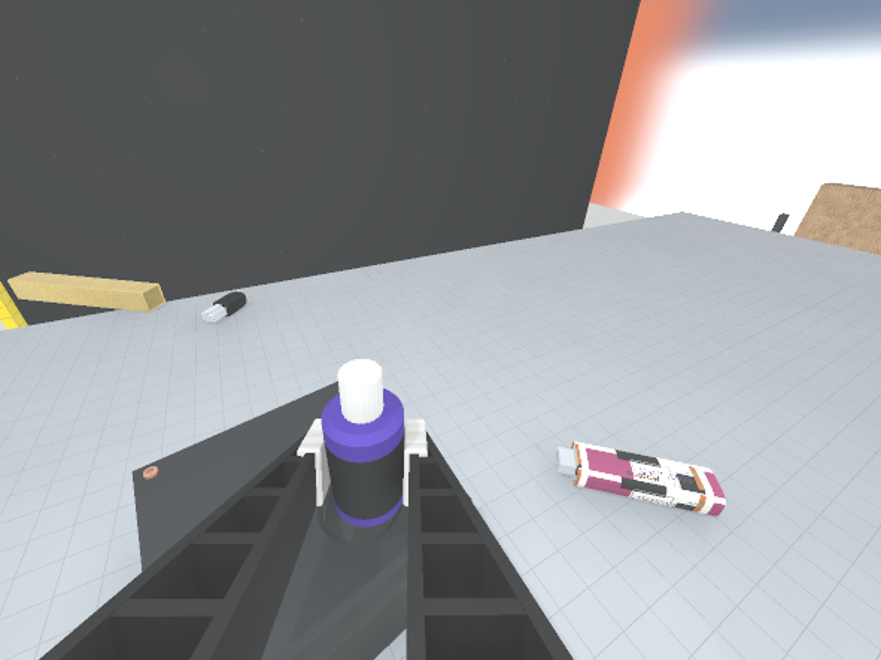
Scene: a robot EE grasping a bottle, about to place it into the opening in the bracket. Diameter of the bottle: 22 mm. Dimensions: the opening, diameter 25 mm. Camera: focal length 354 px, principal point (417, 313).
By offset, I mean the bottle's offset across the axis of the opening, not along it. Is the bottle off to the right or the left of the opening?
It's off to the right.

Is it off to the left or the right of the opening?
right

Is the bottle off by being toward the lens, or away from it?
Toward the lens, 4.8 mm.
